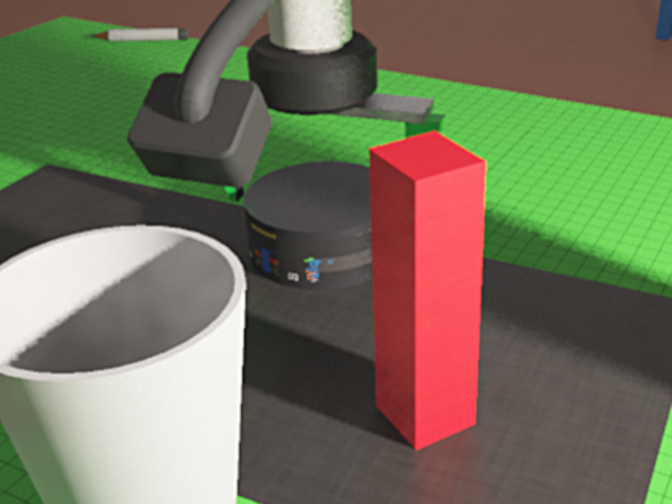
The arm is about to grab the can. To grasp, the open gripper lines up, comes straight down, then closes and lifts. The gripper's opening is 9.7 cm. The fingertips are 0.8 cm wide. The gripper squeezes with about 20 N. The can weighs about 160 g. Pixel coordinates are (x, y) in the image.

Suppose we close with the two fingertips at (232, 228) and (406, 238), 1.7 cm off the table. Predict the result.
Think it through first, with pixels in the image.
Way in: clear.
The fingers overlap it by 1.8 cm from their tips.
Width at the pads: 8.2 cm
Once gripped, the pads press on it about 15° from head-on.
Weight: about 160 g
Center of mass: (323, 221), 1.2 cm horizontally from the middle of where it's gripped
The pads can hold that.
Answer: It's held firmly, and lifts cleanly.
